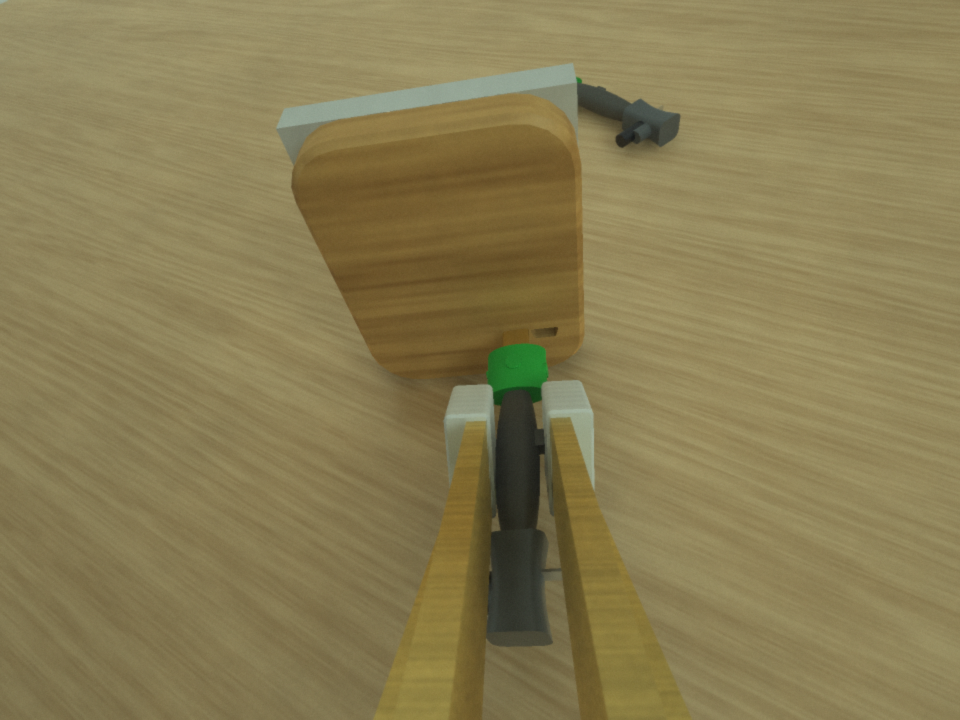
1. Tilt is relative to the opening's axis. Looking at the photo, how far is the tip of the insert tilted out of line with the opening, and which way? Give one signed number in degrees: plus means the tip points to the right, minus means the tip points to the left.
2°
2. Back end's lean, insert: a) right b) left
b
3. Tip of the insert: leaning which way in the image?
Right
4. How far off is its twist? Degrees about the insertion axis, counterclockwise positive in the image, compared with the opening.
+5
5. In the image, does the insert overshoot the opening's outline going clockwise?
No.
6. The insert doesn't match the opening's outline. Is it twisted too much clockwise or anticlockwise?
anticlockwise
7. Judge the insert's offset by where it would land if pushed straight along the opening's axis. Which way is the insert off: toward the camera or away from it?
Toward the camera, 1 mm.
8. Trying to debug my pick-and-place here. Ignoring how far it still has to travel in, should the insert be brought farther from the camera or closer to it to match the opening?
Farther
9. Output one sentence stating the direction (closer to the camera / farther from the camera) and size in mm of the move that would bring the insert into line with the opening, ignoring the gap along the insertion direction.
Move it 1 mm farther from the camera.
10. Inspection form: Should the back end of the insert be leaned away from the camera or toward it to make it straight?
The back end should be leaned 2° away from the camera.
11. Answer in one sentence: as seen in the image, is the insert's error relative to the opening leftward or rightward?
Its error is leftward.
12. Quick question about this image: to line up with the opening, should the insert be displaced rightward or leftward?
It should be displaced rightward.
